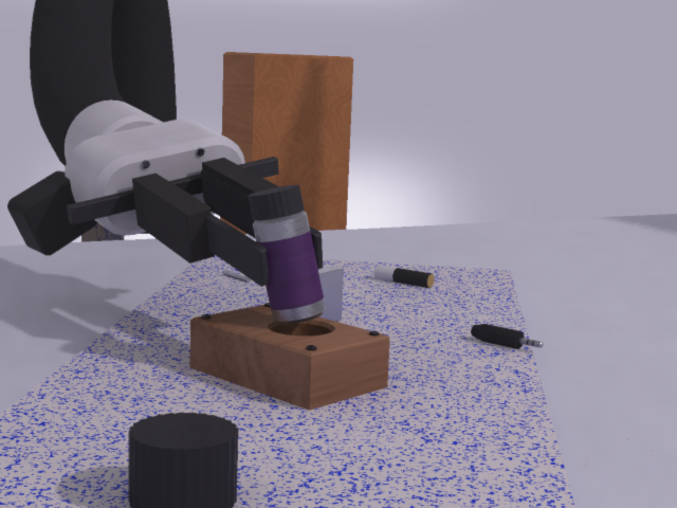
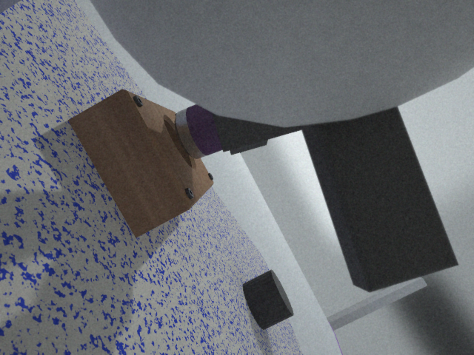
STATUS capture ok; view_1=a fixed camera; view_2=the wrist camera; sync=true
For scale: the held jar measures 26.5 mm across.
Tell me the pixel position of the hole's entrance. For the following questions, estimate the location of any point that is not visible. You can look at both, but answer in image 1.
(301, 327)
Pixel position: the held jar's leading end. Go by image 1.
(300, 317)
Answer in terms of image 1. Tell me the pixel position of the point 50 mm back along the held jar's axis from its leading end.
(279, 218)
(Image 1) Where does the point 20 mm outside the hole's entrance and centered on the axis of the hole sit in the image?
(302, 287)
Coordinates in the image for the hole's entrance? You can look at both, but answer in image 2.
(180, 142)
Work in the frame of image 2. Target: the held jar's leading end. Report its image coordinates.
(185, 136)
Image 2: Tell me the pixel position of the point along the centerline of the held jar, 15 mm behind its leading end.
(211, 126)
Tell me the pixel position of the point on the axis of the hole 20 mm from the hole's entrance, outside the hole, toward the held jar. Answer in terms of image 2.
(213, 124)
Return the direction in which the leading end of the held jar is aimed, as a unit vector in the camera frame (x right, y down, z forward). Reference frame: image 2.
[-0.92, 0.31, 0.25]
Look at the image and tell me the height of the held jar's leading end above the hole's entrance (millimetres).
4.3 mm
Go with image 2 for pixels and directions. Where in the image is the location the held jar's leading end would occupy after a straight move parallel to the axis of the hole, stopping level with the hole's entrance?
(178, 140)
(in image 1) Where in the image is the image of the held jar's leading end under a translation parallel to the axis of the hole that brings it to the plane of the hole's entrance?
(299, 326)
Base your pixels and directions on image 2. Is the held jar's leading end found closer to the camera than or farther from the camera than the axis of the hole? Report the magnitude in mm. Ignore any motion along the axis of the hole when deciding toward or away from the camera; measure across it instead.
closer, 1.9 mm
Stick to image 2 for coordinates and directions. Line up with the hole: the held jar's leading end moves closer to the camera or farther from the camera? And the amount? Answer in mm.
farther, 1.9 mm
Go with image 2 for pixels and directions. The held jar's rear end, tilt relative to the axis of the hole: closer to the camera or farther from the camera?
closer
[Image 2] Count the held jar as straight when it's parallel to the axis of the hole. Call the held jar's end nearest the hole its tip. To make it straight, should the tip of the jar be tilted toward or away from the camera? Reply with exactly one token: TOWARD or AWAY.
TOWARD
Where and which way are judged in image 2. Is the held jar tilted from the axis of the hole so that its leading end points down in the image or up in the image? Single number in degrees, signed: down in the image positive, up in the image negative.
-7
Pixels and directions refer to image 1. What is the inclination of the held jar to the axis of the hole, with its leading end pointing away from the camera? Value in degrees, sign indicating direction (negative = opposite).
-2
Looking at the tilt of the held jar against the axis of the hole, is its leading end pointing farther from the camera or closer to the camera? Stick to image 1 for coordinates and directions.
closer
